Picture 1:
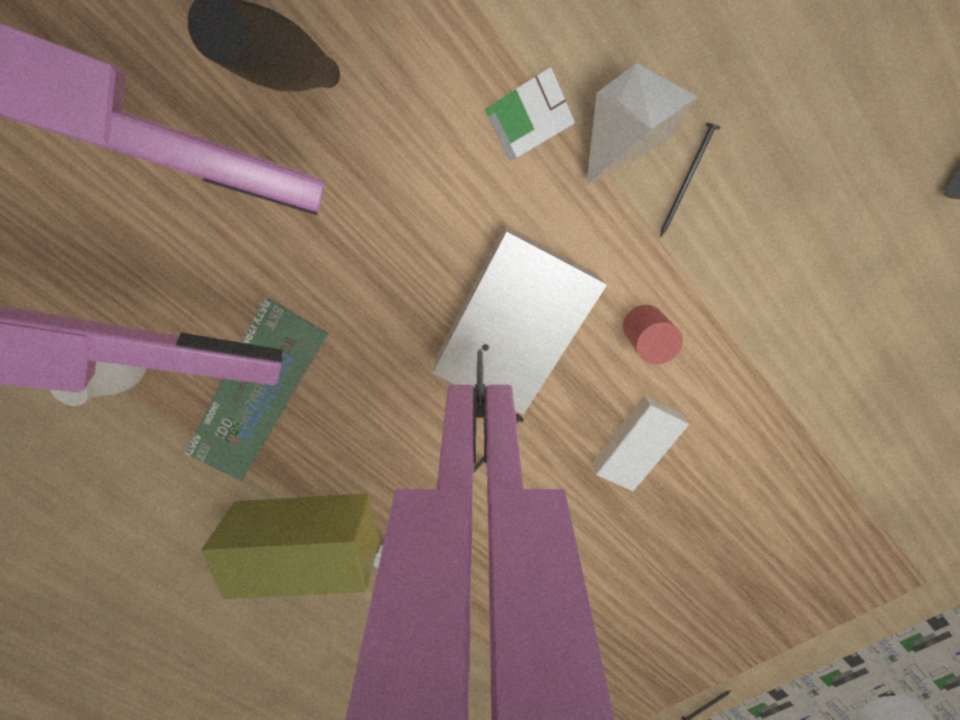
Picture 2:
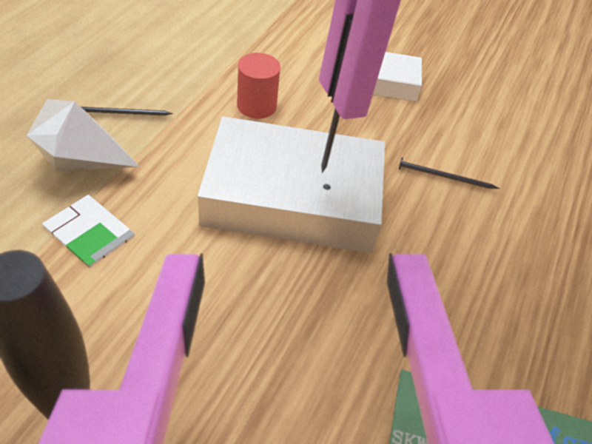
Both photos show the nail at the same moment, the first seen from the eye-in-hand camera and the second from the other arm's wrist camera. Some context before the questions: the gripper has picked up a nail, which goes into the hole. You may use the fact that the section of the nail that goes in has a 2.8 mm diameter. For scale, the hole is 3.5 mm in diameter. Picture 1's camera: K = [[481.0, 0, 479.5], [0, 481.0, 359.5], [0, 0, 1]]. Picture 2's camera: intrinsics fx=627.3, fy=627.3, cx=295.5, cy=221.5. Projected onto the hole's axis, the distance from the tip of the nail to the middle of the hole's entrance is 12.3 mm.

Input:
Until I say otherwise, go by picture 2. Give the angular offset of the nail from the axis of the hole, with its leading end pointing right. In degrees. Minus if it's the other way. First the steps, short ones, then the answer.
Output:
Leading end at (322, 173)
30 mm back along its center line: (336, 117)
If it were straight, that would be at (332, 118)
The difference has a component of 3.8 px right
At about 2.6 px/mm, that's 3.8 / 2.6 = 1.5 mm
Its rear end leans asin(1.5 / 30) = 3° that way, so its leading end points left
So: -3
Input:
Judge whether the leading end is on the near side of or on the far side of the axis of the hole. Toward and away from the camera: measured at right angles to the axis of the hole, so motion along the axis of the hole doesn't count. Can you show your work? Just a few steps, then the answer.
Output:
Picture 2: leading end at (322, 173), hole at (326, 186)
Picture 1: leading end at (479, 348), hole at (485, 347)
Let g be the gap along the axis, d the offset away from picture 2's camera, and s the offset to the right in picture 2
s ≈ -3.1 mm
In picture 2 it looks 5.2 mm out along the axis: 0.7 g + 0.72 d + 0.01 s = 5.2
In picture 1 it looks -2.4 mm across the axis (right is positive): 0.87 d - 0.5 s = -2.4
Solving: g = 12.1 mm, d = -4.5 mm
So: Near side
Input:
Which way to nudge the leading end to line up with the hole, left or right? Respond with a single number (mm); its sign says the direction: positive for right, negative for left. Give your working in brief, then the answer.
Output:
Leading end at (322, 173), hole at (326, 186)
Gap along the axis ≈ 12.3 mm
Pushed straight in, it lands at (318, 192)
Its miss has a component of 7.0 px left
Scale that way ≈ 2.28 px/mm
Offset = 7.0 / 2.28 = 3.1 mm
So: 3.1
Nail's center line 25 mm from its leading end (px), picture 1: (479, 376)
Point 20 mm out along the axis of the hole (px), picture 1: (485, 365)
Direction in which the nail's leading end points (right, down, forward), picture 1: [0.00, -0.48, 0.88]
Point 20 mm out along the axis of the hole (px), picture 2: (333, 153)
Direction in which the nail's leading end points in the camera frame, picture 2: [-0.15, 0.66, 0.74]
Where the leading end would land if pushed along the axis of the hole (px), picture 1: (480, 338)
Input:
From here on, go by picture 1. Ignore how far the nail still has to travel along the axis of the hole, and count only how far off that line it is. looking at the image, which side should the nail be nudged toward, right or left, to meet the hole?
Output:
right
